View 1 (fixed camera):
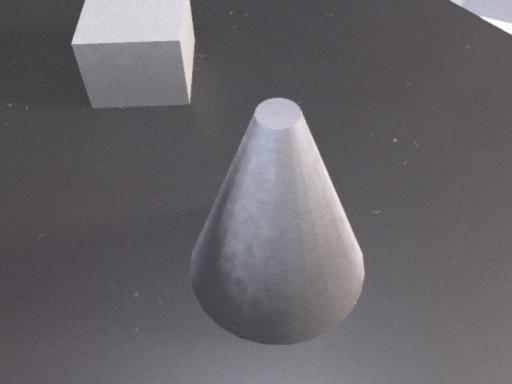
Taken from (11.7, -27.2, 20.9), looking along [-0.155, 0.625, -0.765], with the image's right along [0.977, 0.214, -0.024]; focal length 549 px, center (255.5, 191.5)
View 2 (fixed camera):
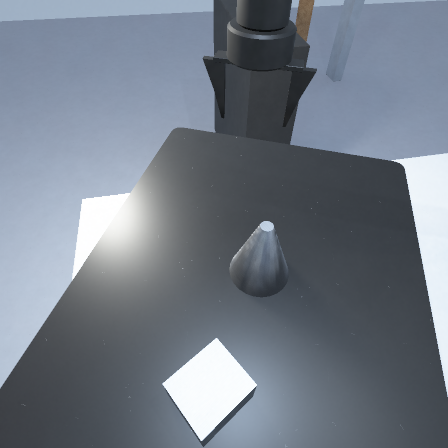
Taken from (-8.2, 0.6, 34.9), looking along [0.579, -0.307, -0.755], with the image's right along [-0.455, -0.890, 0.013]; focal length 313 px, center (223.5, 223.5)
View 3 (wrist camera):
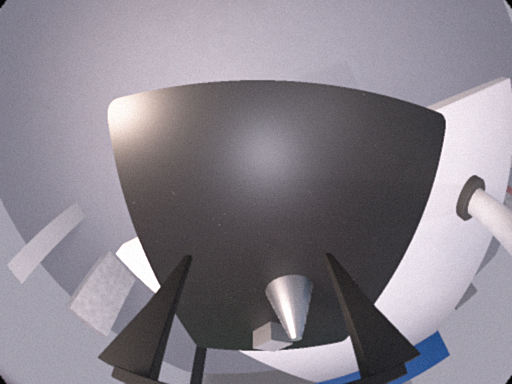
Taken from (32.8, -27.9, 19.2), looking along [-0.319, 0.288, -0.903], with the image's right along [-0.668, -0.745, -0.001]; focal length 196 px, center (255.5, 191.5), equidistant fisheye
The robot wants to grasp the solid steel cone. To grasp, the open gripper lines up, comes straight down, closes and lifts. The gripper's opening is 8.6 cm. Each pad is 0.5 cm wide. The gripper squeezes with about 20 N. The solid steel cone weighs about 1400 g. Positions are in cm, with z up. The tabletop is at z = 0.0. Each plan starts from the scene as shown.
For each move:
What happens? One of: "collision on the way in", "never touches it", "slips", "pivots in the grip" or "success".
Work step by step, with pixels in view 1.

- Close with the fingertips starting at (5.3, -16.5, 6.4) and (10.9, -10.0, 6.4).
Open fingertips: (149, 203) and (337, 101)
Their height above the table: 6.4 cm
Way in: clear.
The fingers overlap it by 1.4 cm from their tips.
They meet a corner or a slope.
That's too steep for friction to hold.
Answer: slips

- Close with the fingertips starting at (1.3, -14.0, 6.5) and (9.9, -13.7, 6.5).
Open fingertips: (71, 134) and (295, 159)
Their height above the table: 6.5 cm
Way in: a finger hits the solid steel cone at (298, 112).
Answer: collision on the way in
